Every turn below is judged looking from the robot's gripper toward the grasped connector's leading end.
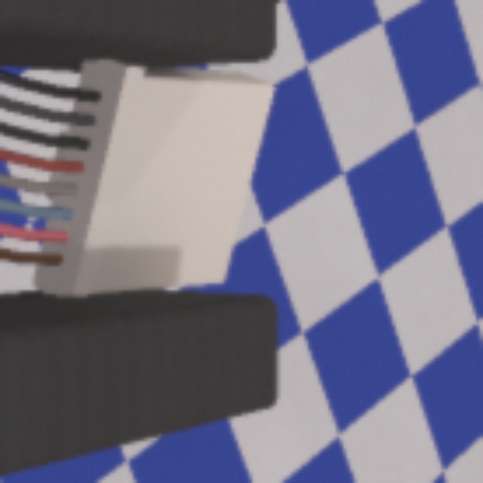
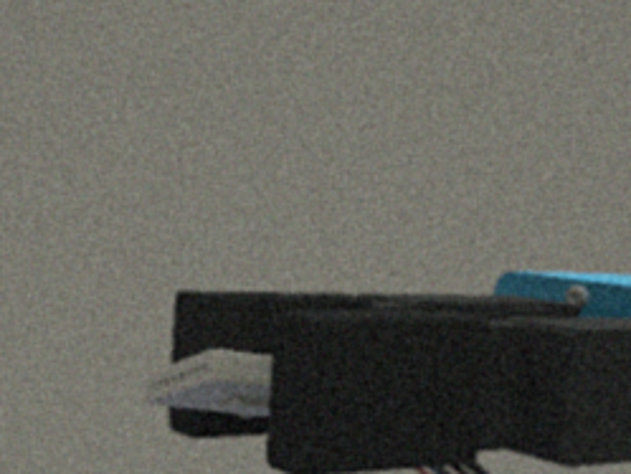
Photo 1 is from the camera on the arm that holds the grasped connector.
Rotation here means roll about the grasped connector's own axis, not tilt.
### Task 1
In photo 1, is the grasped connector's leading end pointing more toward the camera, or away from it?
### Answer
Away

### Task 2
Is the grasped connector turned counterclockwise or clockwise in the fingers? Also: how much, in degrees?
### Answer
Clockwise, 19°

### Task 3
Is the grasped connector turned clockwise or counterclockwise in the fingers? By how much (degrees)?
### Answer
Clockwise, 19°
